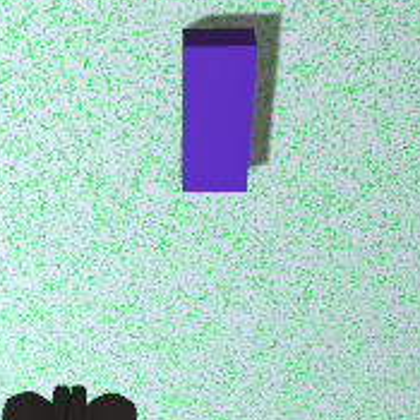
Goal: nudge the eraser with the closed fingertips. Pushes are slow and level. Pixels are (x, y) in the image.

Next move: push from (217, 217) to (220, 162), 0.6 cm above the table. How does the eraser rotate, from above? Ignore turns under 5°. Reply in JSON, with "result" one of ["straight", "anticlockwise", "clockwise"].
{"result": "straight"}
